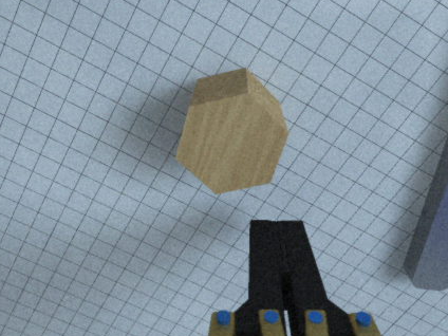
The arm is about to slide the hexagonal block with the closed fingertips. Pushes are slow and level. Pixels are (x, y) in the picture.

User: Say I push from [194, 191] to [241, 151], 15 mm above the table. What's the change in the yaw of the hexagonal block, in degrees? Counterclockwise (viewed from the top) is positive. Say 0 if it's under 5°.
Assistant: 39
